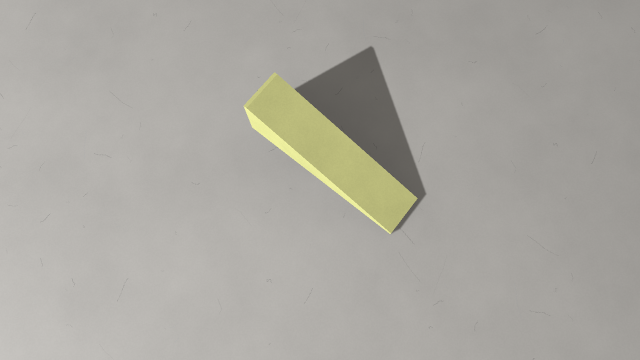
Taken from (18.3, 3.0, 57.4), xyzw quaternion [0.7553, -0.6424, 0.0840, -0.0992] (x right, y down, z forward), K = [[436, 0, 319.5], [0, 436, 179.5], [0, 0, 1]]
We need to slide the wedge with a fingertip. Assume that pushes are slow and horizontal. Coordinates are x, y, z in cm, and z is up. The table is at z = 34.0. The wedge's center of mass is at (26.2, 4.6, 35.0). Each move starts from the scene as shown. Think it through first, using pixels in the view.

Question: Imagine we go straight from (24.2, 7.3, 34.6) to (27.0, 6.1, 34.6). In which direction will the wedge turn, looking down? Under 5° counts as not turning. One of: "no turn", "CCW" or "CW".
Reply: Center of mass: (313, 142)
Path: (259, 170) to (289, 127)
Looking along the push, its line passes 1.7 cm left of the center of mass.
Pushing on the left turns it clockwise.
Answer: CW

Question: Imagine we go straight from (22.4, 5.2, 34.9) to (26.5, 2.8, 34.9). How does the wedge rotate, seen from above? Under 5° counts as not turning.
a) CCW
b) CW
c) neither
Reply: Center of mass: (313, 142)
Path: (291, 209) to (347, 142)
Looking along the push, its line passes 1.4 cm right of the center of mass.
Pushing on the right turns it counterclockwise.
Answer: a

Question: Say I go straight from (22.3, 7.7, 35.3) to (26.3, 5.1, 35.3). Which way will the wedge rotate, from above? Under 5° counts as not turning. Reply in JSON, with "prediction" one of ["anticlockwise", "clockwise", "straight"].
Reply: Center of mass: (313, 142)
Path: (242, 200) to (304, 137)
Looking along the push, its line passes 0.5 cm left of the center of mass.
Pushing on the left turns it clockwise.
Answer: {"prediction": "clockwise"}

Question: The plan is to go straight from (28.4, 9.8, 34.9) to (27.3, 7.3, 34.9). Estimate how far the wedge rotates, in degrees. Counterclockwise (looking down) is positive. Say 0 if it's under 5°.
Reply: Center of mass: (313, 142)
Path: (229, 93) to (268, 117)
The line of the push goes through the center of mass.
That leaves almost no lever to turn it.
Answer: 0
